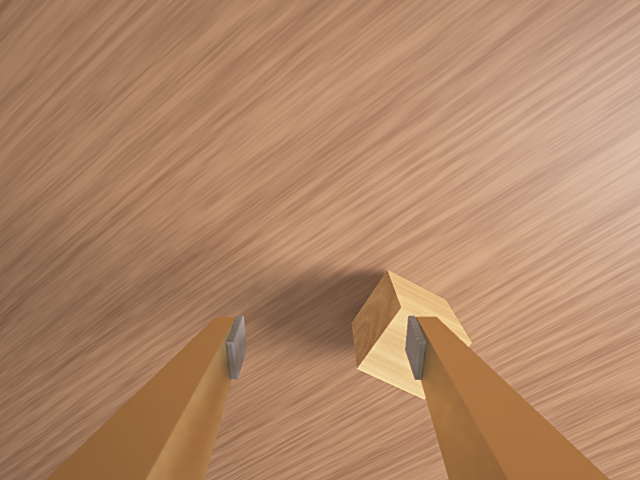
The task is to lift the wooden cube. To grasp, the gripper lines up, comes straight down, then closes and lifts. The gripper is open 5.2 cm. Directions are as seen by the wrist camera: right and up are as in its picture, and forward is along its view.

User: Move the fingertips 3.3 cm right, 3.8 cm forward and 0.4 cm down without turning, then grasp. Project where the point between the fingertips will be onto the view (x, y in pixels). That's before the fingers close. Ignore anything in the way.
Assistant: [402, 319]

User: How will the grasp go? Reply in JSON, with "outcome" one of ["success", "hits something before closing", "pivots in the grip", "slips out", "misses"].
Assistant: {"outcome": "success"}

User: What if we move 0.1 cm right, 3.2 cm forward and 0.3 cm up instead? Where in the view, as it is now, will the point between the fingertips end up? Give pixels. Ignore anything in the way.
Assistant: [327, 304]

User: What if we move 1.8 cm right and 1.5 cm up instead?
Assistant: [381, 287]

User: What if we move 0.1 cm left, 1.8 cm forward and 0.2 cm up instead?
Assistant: [322, 314]

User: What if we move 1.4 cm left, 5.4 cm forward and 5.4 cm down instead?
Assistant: [294, 419]
